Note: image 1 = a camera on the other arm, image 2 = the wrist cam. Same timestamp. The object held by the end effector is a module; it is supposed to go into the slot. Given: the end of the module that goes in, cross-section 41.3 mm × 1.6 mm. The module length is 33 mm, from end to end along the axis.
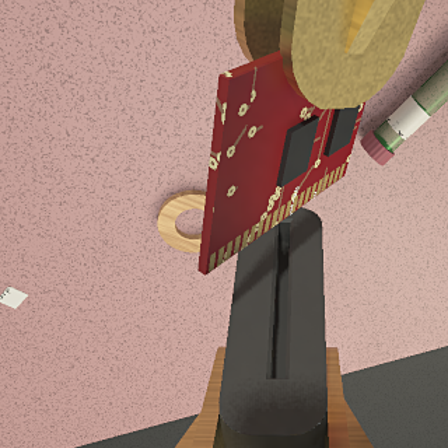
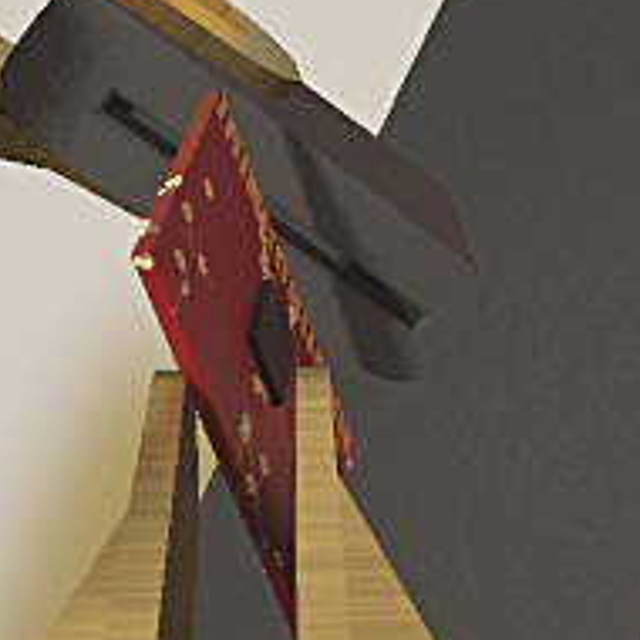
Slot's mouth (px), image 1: (281, 287)
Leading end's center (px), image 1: (280, 217)
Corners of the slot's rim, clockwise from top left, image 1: (278, 220), (290, 220), (285, 376), (270, 376)
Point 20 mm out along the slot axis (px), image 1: (279, 201)
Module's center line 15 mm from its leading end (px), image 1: (295, 145)
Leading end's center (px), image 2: (284, 276)
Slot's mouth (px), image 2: (267, 216)
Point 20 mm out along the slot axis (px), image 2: (264, 283)
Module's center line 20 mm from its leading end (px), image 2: (255, 387)
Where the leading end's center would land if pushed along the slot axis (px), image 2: (284, 228)
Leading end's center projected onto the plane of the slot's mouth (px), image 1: (281, 279)
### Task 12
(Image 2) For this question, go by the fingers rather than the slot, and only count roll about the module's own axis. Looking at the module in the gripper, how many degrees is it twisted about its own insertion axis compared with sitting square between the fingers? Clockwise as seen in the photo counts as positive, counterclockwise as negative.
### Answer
-18°
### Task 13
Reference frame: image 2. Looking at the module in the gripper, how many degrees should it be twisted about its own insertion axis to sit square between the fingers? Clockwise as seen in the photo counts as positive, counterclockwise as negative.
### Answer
18°
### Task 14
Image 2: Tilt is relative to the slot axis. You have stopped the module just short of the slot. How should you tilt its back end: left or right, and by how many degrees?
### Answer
Right, 6°
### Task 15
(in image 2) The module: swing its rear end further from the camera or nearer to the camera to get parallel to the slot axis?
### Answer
Nearer
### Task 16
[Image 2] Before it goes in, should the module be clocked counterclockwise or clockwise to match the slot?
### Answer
counterclockwise
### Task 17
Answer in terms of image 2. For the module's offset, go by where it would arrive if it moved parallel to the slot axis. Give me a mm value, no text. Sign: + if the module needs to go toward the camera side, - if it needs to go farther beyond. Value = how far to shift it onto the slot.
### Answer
1.2
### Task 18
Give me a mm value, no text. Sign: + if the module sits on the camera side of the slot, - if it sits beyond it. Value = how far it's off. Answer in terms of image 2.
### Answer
-1.2
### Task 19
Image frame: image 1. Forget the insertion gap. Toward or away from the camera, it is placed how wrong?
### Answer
Too far away from the camera
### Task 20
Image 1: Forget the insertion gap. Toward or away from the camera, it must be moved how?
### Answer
Toward the camera
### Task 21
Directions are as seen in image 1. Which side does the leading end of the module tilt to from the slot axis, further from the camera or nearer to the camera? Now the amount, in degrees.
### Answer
1° further
